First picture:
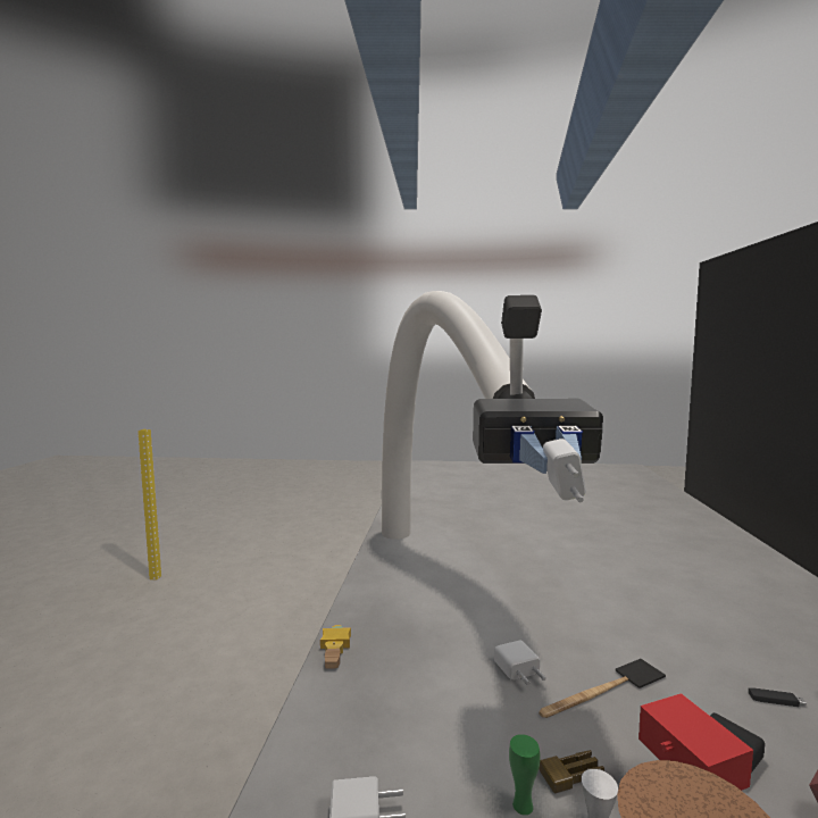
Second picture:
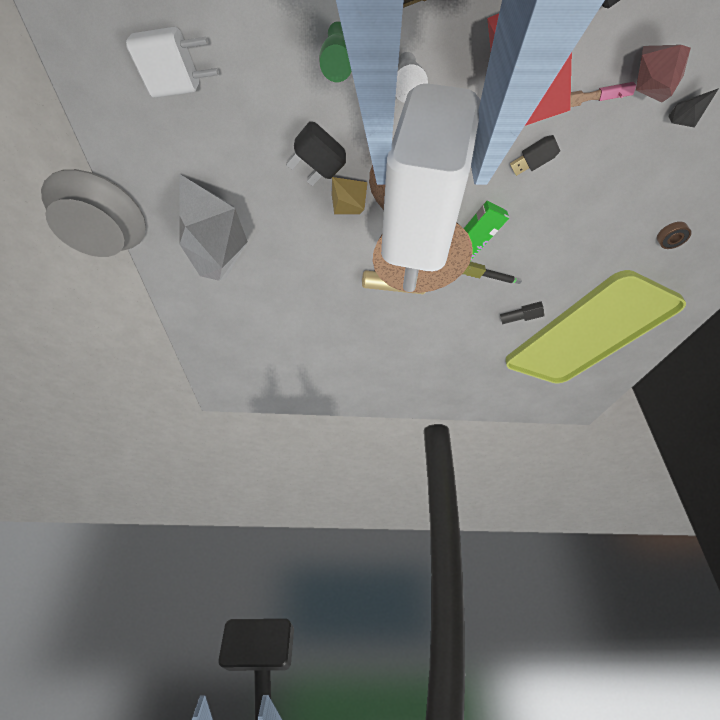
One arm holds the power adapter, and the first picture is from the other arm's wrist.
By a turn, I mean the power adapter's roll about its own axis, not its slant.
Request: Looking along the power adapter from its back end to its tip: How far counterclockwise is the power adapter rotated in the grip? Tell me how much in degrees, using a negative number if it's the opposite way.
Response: -13

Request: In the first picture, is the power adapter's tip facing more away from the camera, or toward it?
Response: Toward
